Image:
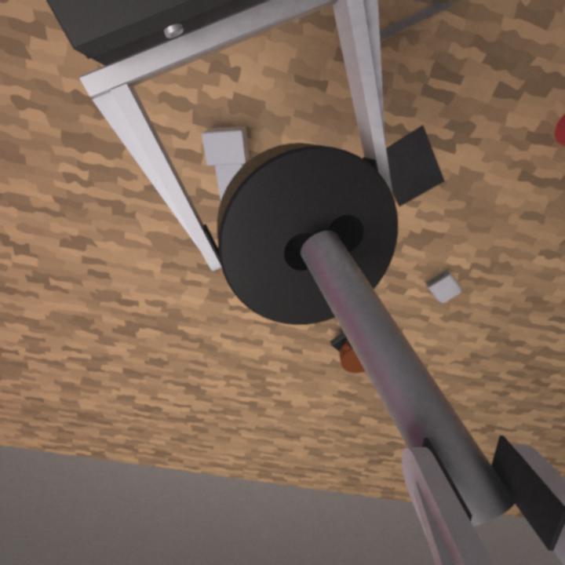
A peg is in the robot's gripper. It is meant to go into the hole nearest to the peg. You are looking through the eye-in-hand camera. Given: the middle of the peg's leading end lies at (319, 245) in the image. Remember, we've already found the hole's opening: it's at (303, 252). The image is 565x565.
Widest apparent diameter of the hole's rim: 40 px
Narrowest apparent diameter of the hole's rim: 36 px
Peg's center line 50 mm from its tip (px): (395, 370)
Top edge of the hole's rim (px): (304, 232)
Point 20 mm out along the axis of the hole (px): (319, 273)
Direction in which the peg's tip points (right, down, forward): [-0.37, -0.77, 0.53]
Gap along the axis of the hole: 3.9 mm
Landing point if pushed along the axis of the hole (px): (316, 242)
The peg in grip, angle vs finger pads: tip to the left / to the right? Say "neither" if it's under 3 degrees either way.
Left
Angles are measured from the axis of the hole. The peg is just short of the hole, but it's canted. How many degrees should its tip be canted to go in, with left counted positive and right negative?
-11°
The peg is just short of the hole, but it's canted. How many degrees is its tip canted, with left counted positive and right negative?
+11°
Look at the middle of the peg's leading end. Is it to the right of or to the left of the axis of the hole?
Right
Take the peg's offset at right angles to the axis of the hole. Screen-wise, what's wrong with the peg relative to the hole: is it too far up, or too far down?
It's too far up on the screen.
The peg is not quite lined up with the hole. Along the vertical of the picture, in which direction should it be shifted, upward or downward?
Downward
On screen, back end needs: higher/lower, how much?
Higher, 27°
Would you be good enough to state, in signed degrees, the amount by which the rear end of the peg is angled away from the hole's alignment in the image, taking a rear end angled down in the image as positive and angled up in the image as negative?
+27°
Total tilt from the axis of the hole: 30 degrees
